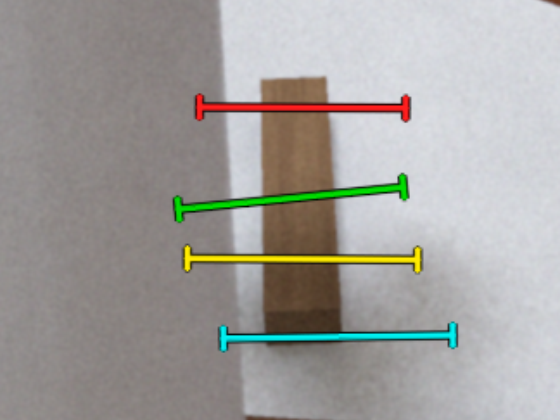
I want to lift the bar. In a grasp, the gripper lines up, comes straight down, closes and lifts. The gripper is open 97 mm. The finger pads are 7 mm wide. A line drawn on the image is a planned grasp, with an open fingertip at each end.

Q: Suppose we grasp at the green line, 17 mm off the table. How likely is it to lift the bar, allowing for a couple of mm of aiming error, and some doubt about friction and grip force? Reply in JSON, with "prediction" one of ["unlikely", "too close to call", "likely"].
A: {"prediction": "likely"}
